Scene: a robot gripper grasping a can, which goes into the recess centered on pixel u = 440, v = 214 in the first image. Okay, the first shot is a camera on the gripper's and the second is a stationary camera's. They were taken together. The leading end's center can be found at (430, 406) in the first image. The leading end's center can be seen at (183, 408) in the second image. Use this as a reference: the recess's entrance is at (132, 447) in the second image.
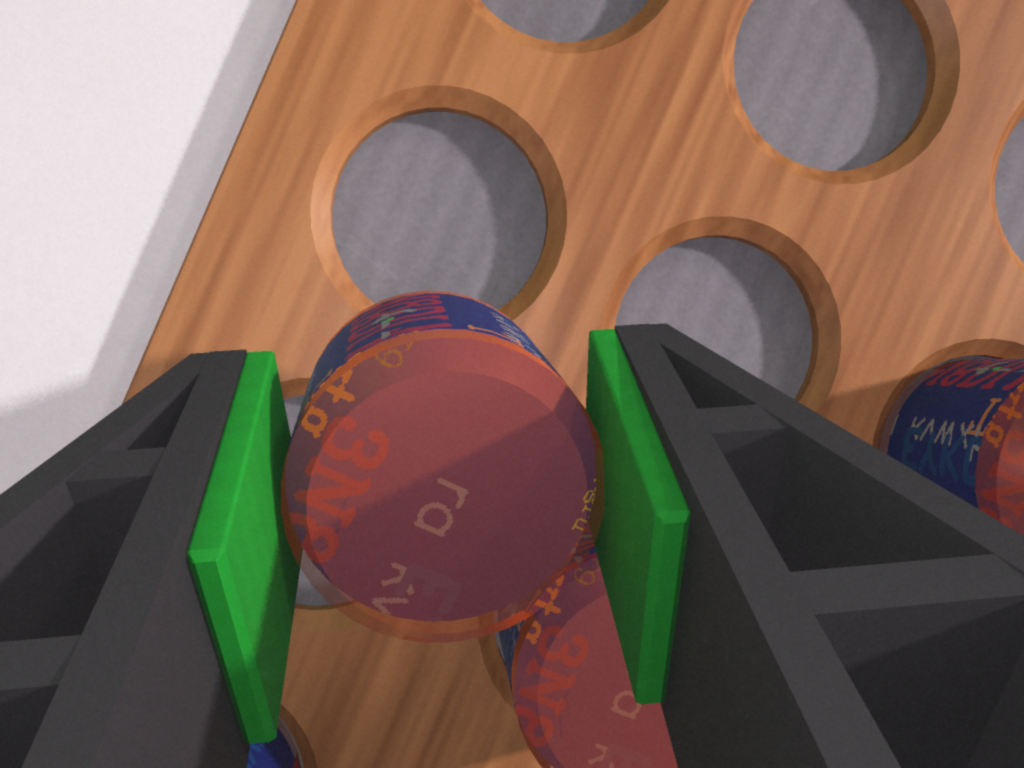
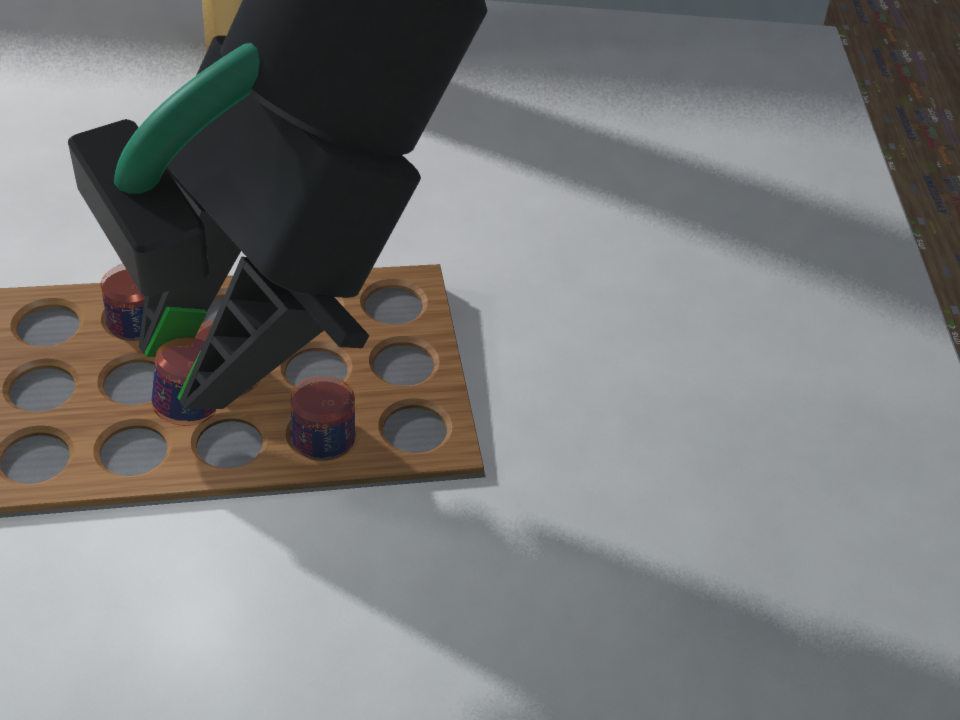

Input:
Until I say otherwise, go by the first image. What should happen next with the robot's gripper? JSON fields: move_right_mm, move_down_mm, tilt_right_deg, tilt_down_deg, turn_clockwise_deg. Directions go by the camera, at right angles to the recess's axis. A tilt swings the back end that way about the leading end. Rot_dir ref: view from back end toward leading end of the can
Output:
{"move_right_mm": 1.2, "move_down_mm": -21.5, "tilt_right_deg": -4, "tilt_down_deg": -13, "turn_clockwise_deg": 0}
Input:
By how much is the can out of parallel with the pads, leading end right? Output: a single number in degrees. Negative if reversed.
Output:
-3
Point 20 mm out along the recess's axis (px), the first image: (441, 179)
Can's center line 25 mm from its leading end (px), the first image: (448, 500)
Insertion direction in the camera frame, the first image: [-0.09, -0.03, 1.00]
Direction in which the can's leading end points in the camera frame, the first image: [-0.15, -0.25, 0.96]
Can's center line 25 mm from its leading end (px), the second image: (189, 357)
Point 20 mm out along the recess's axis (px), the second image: (126, 412)
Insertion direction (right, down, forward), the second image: [-0.07, 0.70, 0.71]
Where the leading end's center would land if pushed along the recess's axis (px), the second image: (186, 428)
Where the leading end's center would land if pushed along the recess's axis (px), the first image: (431, 400)
